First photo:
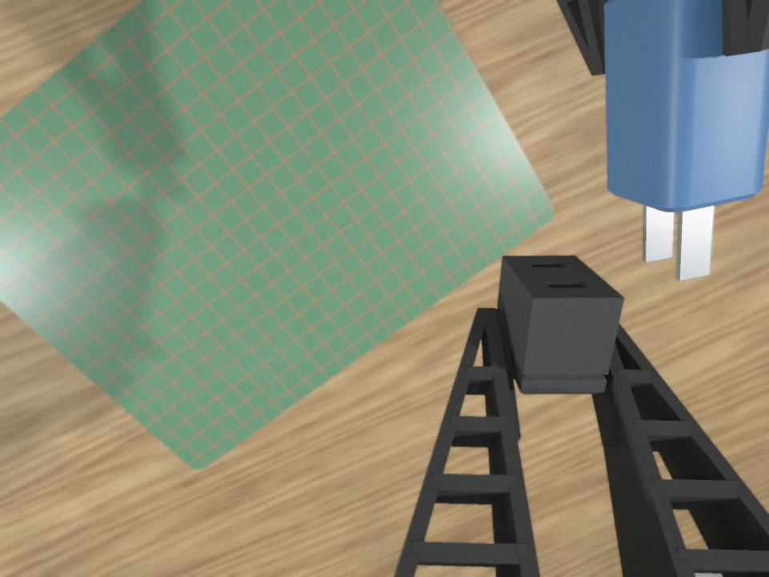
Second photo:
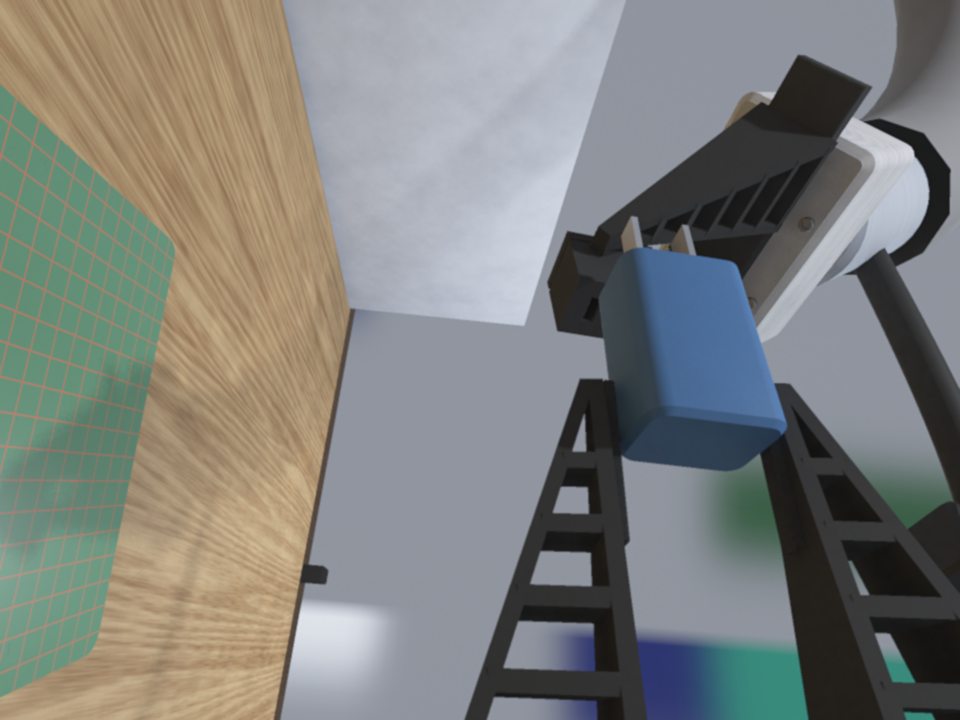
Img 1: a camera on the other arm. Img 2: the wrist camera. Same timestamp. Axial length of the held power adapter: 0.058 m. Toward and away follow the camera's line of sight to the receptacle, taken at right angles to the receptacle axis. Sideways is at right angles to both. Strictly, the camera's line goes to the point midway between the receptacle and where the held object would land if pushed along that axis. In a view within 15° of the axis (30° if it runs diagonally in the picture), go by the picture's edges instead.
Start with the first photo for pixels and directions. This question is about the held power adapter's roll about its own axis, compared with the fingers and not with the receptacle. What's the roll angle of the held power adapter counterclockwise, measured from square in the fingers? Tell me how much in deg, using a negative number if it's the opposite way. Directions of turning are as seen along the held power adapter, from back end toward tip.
-10
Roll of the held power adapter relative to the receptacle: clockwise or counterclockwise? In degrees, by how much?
Counterclockwise, 3°
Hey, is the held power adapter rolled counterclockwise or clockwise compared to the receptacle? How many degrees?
Counterclockwise, 3°
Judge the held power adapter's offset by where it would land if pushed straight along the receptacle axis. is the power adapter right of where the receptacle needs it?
yes
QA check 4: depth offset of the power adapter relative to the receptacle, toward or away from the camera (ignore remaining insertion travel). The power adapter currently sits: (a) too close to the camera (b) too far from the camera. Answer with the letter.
b
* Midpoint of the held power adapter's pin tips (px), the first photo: (673, 268)
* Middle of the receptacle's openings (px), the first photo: (556, 274)
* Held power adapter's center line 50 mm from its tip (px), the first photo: (682, 24)
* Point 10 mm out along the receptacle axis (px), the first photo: (563, 231)
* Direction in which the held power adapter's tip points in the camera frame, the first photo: [0.19, 0.91, 0.36]
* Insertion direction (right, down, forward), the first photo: [0.00, 0.92, 0.39]
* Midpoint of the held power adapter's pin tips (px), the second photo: (654, 229)
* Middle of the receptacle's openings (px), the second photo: (613, 313)
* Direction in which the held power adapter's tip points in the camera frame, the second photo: [0.03, -0.81, 0.59]
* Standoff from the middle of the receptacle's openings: 0.001 m
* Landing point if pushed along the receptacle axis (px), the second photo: (653, 228)
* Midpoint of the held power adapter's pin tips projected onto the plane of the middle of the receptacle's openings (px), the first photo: (672, 272)
